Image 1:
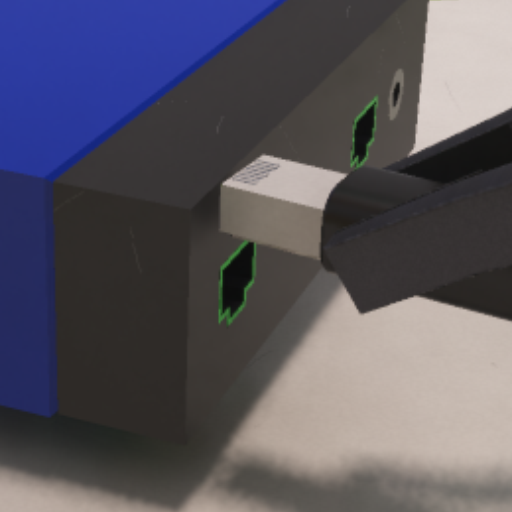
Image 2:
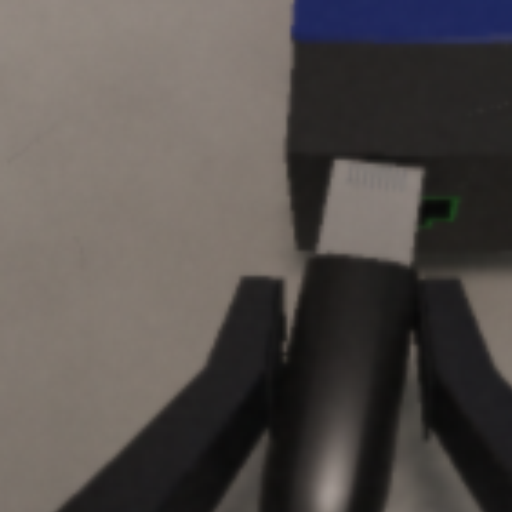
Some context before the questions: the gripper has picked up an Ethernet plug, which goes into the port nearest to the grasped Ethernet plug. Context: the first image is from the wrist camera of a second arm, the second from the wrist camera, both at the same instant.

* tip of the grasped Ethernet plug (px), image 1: x=240, y=191
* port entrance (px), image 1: x=237, y=275
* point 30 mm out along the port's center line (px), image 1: x=445, y=319
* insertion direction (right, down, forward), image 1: [-0.94, -0.20, 0.27]
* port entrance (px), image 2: x=410, y=209
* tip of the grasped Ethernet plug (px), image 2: x=378, y=174
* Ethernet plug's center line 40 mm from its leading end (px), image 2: x=330, y=458
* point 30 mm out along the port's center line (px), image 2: x=412, y=398
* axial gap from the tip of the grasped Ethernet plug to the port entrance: 1.8 mm
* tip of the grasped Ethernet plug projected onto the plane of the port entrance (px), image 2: x=378, y=163
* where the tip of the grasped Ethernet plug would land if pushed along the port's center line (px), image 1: x=227, y=189

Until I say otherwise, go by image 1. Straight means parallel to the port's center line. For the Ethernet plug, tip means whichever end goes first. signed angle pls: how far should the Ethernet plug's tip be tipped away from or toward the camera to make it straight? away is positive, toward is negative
-7°

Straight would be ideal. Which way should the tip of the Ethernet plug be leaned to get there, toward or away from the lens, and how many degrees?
Toward the lens, 7°

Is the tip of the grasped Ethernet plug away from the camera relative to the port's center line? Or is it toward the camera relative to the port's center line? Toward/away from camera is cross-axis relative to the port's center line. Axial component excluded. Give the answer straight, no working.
toward

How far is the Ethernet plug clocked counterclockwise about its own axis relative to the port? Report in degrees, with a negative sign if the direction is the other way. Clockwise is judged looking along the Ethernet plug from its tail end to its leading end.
0

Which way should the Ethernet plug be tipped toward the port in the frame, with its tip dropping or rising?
dropping

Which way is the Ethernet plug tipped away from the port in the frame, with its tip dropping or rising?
rising
